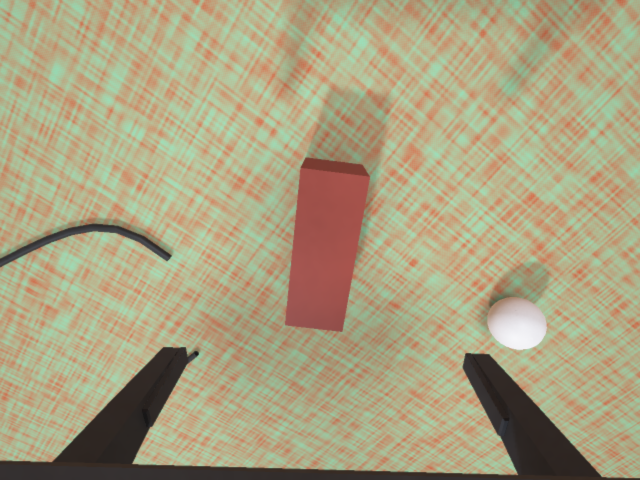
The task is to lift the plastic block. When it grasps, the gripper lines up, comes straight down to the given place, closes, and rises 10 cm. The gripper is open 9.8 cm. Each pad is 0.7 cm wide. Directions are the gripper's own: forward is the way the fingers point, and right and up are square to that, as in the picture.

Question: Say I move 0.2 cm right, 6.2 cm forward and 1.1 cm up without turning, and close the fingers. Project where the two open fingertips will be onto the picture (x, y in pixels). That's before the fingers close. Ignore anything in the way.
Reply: [236, 254] and [424, 256]

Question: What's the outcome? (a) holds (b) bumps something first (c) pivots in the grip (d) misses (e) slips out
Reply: a

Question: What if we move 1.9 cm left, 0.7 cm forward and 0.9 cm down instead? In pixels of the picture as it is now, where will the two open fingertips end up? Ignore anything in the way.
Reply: [151, 358] and [403, 363]

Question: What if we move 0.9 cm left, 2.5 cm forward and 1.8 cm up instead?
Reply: [184, 274] and [423, 278]

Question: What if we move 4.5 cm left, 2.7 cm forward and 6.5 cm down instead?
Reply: [139, 417] and [331, 422]
